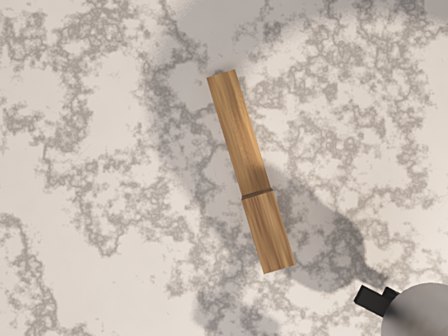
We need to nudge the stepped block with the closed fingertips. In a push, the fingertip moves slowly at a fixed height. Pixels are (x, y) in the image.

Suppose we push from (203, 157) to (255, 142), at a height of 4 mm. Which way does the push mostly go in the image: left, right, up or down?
right

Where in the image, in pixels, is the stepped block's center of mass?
(258, 197)

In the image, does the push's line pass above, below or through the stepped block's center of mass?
Above it

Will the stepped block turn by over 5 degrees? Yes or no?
Yes
